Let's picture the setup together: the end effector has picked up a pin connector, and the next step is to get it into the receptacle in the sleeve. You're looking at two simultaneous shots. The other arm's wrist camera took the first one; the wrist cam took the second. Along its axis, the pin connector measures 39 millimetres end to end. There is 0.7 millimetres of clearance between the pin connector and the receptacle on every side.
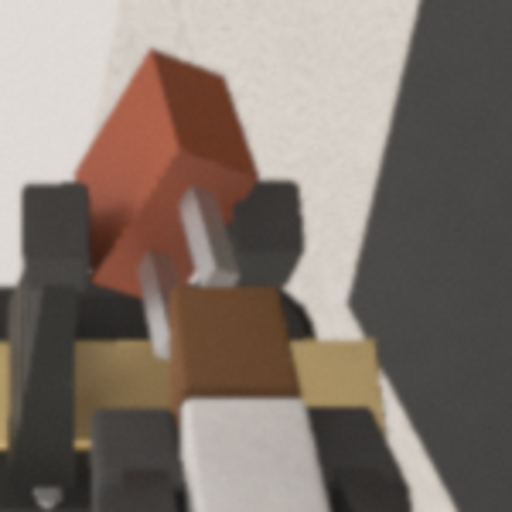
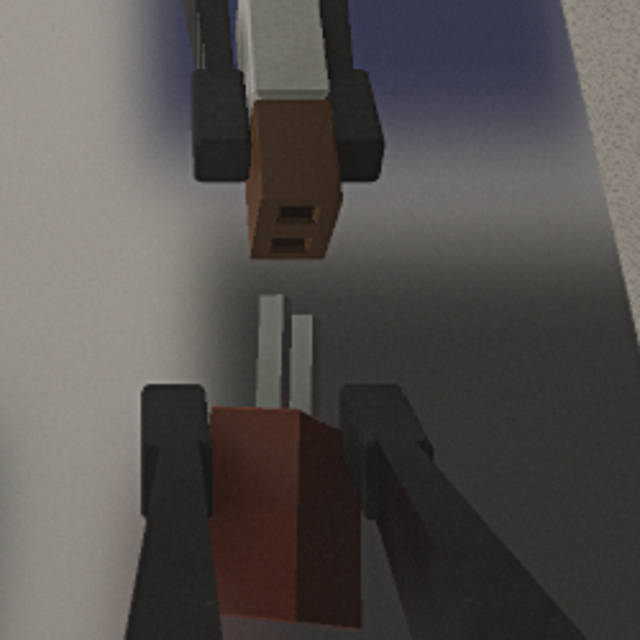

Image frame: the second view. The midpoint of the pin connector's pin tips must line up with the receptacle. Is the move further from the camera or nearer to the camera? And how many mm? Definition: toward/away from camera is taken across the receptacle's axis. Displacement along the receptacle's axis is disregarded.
1.7 mm further
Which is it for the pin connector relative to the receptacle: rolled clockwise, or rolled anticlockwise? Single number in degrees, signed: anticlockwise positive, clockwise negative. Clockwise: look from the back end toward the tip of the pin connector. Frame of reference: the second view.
27
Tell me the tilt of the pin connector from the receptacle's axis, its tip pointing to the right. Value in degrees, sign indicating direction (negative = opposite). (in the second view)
7
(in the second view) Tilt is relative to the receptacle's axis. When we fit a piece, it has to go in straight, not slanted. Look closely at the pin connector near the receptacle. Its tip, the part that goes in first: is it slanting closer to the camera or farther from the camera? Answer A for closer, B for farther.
A
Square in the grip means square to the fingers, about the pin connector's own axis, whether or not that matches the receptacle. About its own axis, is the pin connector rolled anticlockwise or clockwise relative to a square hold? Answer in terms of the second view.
anticlockwise
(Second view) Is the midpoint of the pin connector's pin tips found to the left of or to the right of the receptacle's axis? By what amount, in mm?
1.5 mm left
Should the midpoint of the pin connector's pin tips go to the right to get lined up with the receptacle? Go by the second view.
yes
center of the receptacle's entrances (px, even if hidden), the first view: [222, 375]
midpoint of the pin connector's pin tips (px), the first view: [197, 316]
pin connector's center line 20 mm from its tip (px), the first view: [170, 209]
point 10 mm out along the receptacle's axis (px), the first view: [213, 319]
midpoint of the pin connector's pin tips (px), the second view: [291, 308]
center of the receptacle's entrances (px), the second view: [294, 230]
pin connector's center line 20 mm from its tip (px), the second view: [287, 456]
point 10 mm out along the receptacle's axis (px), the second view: [300, 293]
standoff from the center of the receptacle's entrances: 12.7 mm
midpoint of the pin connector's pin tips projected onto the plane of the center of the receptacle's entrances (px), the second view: [284, 227]
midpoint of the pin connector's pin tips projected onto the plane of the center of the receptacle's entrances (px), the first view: [207, 385]
